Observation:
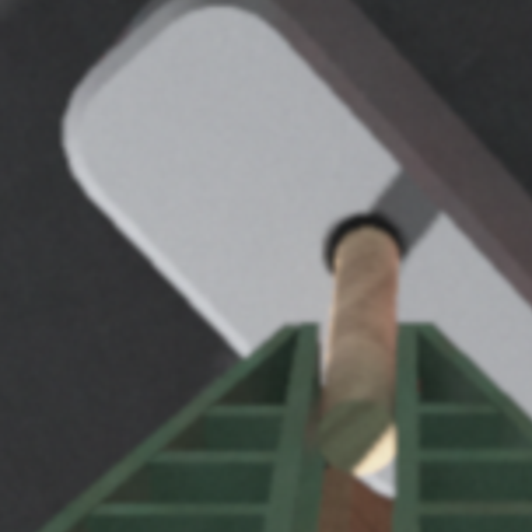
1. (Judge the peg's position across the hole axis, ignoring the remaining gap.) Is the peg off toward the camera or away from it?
away
